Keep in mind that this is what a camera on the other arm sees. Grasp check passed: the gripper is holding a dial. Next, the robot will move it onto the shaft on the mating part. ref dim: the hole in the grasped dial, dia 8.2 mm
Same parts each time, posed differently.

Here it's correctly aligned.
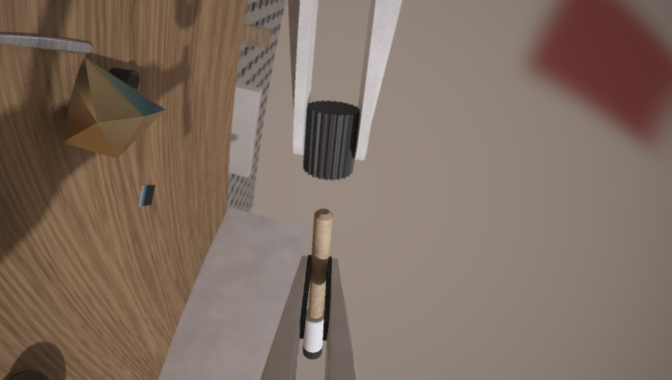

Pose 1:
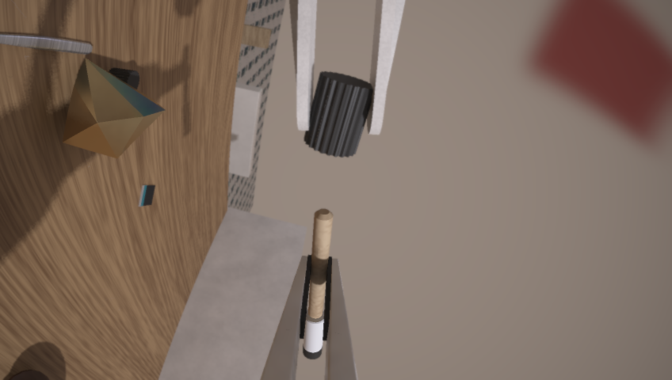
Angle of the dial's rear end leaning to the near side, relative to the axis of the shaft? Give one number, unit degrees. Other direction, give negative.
0
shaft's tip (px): (324, 211)
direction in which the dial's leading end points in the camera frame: [-0.25, 0.83, 0.49]

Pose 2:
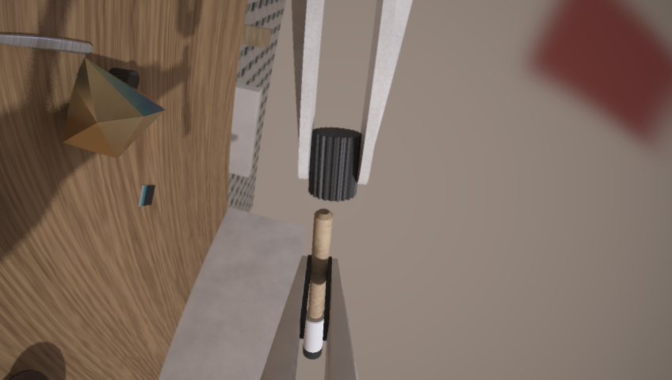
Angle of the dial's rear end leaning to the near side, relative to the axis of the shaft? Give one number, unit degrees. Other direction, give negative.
-8
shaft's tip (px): (324, 211)
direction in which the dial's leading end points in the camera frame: [-0.07, 0.92, 0.38]

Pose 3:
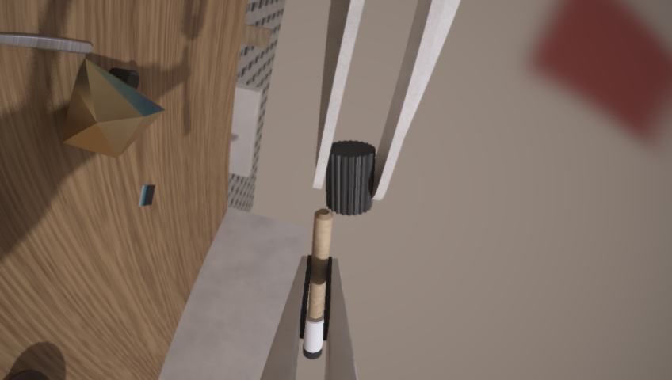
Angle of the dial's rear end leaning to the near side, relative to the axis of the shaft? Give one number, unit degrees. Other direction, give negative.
-2
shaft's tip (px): (324, 211)
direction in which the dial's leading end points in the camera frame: [0.00, 0.89, 0.46]
